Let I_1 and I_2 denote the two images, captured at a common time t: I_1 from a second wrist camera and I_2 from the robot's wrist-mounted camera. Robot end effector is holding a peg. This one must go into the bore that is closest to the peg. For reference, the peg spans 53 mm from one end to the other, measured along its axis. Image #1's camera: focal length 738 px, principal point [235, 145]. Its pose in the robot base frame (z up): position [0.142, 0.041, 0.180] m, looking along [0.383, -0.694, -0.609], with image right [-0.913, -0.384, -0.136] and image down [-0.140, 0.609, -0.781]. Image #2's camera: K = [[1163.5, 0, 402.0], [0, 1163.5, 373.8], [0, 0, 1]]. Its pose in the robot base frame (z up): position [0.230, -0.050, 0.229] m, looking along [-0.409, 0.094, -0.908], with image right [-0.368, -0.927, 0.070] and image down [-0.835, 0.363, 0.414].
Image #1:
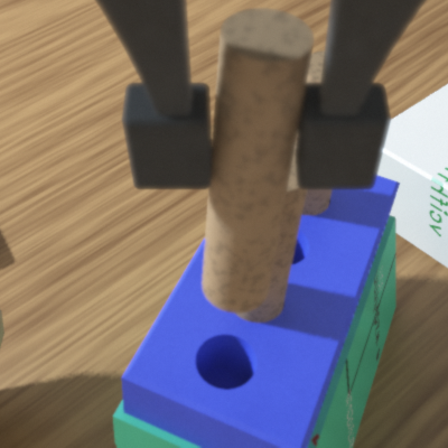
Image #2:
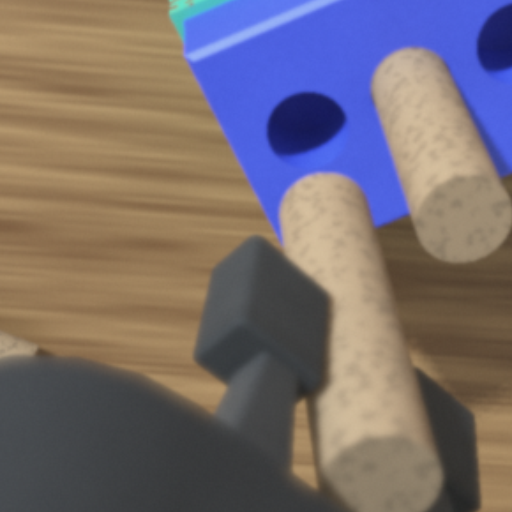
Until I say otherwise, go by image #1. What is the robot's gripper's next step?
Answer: It's lined up and straight, so push it straight in.
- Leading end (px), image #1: [235, 284]
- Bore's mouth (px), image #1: [226, 361]
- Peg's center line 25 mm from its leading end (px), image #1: [247, 186]
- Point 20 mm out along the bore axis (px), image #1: [233, 302]
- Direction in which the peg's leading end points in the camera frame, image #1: [-0.08, 0.73, 0.68]
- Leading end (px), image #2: [324, 213]
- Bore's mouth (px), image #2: [307, 130]
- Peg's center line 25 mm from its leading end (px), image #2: [346, 319]
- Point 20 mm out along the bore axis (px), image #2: [320, 194]
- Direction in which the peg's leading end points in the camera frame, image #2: [-0.15, -0.59, 0.79]
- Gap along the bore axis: 25.4 mm
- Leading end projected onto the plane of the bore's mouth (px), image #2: [307, 130]
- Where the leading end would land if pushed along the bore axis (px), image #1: [225, 361]

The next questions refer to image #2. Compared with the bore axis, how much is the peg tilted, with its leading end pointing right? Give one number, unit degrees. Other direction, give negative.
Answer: 0
